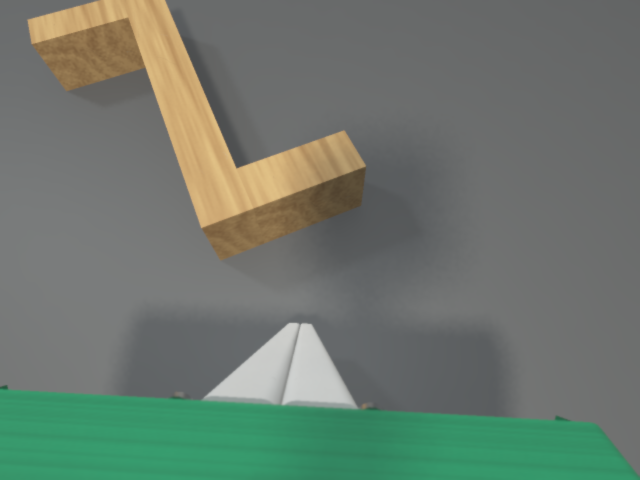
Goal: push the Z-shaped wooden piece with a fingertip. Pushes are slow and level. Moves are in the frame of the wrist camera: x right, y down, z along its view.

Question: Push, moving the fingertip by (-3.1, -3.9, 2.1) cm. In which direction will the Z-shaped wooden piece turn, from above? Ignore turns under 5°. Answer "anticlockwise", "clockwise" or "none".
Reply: none

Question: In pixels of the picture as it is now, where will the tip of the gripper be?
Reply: (214, 220)
